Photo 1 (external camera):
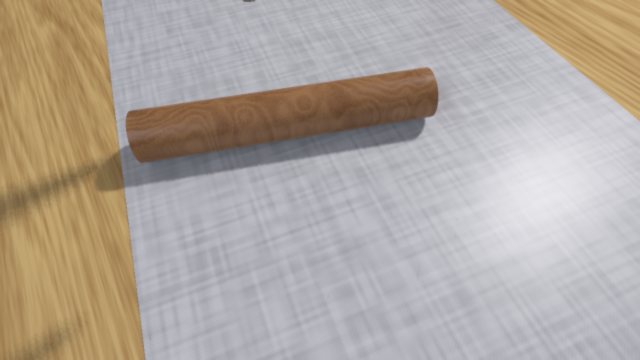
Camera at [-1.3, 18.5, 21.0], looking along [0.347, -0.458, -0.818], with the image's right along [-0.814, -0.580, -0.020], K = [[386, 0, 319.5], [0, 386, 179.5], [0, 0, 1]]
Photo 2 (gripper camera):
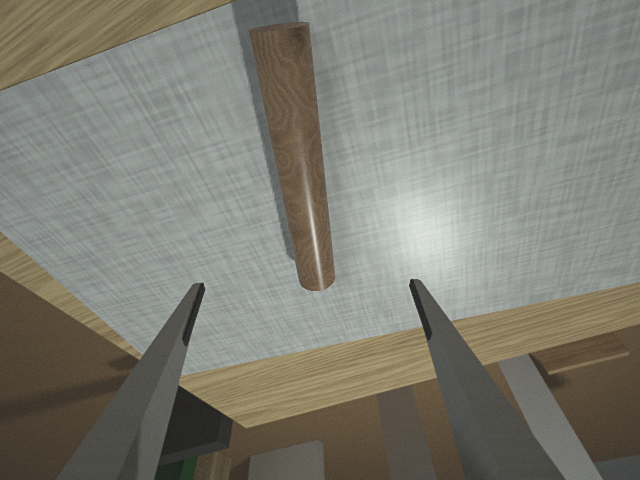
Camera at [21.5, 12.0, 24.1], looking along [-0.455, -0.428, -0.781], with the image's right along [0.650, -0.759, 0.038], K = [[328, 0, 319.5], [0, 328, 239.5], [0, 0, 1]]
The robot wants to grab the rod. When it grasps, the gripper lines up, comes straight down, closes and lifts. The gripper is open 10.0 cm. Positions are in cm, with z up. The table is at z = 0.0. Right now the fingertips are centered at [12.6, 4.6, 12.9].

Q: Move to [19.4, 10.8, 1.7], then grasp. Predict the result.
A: It's held firmly, and lifts cleanly.

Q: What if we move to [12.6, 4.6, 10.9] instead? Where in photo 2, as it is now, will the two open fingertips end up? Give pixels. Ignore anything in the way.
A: [213, 259] and [400, 256]

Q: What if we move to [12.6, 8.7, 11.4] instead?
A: [130, 224] and [345, 221]

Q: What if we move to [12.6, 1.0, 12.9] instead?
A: [265, 314] and [451, 310]

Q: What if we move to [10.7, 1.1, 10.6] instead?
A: [250, 299] and [412, 296]

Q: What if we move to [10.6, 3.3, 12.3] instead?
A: [209, 308] and [393, 305]

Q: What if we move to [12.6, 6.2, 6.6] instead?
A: [204, 199] and [367, 198]

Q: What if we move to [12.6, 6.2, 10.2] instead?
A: [188, 235] and [377, 233]

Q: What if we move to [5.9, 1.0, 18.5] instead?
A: [176, 476] and [380, 468]
